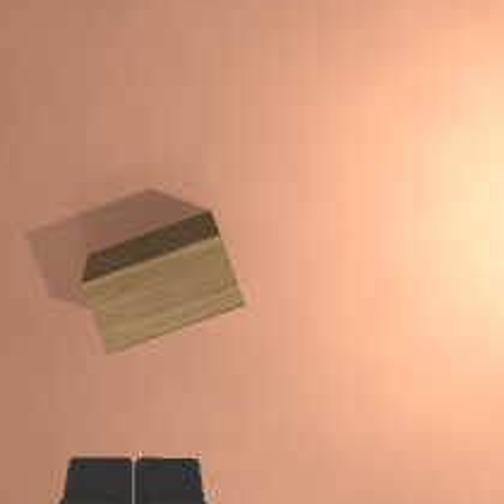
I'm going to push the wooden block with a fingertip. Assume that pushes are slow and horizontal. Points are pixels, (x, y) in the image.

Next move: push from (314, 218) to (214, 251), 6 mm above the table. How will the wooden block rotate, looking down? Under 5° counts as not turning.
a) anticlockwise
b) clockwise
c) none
c

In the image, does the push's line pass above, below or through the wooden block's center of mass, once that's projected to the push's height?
Through it

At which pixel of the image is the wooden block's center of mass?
(162, 278)

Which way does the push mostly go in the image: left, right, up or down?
left
